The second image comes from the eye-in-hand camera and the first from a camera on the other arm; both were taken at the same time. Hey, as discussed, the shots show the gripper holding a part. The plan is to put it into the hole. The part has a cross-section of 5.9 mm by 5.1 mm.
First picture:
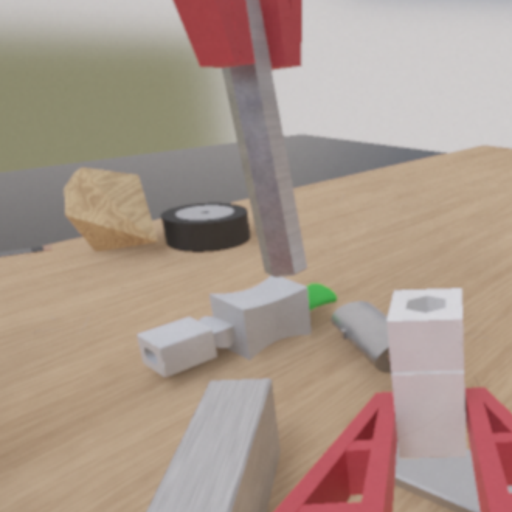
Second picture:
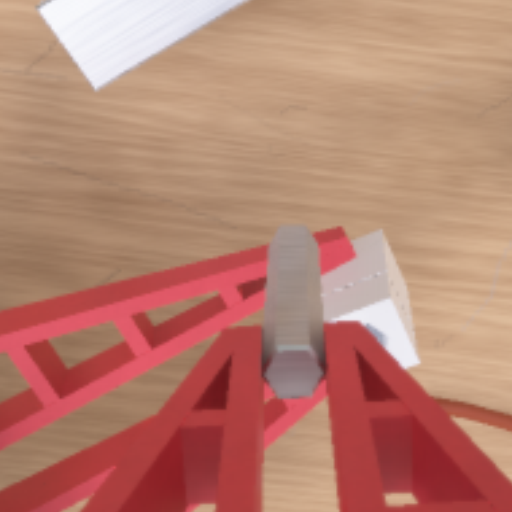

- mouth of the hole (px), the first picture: [426, 303]
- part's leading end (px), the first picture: [286, 272]
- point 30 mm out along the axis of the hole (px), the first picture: [413, 81]
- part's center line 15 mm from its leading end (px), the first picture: [264, 162]
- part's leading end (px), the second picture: [293, 244]
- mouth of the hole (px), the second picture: [365, 345]
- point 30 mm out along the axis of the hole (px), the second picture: [374, 488]
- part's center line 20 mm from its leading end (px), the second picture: [293, 310]
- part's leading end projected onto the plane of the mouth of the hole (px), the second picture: [295, 225]
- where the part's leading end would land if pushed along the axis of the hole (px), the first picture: [293, 312]
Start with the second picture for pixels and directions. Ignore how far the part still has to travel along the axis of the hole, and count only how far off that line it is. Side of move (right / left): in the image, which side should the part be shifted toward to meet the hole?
Right
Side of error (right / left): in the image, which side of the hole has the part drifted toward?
Left
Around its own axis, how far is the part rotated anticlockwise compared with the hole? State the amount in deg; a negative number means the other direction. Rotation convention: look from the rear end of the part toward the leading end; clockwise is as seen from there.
-21
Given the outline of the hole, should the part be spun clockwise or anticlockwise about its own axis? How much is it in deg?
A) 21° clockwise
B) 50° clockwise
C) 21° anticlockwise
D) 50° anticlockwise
C
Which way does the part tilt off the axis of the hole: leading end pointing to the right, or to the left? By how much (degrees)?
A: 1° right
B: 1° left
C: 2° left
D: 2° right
C
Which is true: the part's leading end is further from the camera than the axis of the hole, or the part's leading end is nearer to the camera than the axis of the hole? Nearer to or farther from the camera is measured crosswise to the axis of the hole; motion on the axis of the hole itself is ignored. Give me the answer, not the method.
nearer
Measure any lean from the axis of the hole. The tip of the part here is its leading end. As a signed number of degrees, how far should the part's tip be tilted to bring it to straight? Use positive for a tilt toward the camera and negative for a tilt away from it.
+4°
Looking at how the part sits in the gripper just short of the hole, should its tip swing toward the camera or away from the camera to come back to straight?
Its tip should swing 4° toward the camera.
